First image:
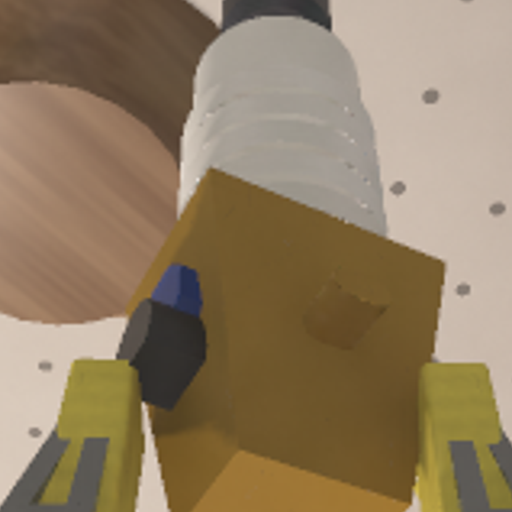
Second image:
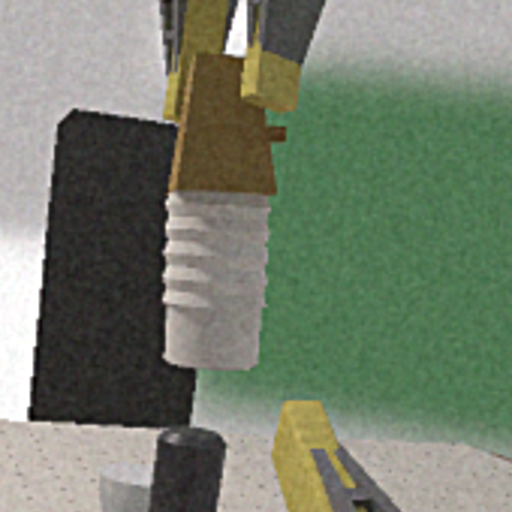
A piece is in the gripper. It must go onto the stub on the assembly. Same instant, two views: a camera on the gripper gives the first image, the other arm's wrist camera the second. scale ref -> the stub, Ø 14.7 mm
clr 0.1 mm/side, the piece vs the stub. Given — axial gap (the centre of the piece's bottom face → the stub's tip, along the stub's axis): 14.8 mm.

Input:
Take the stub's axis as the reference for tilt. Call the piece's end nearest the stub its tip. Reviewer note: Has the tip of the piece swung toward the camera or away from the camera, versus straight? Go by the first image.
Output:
The tip has swung 5° toward the camera.
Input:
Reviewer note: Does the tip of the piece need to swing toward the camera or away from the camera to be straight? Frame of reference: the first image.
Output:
The tip needs to swing 5° away from the camera.
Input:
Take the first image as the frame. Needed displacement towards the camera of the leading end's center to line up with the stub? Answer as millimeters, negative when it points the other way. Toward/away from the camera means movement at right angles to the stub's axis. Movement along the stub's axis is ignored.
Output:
-2.1
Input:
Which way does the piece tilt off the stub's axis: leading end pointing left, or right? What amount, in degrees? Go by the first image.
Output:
1 degree left
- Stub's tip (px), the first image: (276, 47)
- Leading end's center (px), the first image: (276, 87)
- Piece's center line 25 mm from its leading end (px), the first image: (281, 223)
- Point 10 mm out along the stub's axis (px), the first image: (276, 84)
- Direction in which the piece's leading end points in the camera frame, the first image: [-0.02, -0.68, 0.73]
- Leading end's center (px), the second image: (211, 361)
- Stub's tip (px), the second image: (193, 431)
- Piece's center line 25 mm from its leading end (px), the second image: (216, 240)
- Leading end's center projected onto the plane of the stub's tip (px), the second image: (201, 431)
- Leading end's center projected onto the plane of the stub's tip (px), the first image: (276, 32)
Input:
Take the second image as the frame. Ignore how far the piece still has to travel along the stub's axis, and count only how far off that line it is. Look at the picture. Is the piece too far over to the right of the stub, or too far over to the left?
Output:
right
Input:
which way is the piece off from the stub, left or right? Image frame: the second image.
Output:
right
